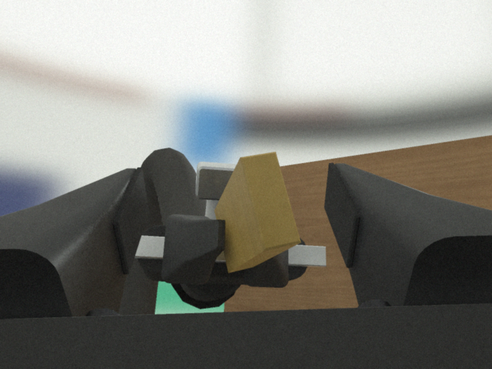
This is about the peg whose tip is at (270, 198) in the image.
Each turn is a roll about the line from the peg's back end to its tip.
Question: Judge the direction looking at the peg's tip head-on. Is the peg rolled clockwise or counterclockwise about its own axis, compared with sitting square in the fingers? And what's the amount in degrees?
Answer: counterclockwise, 15°
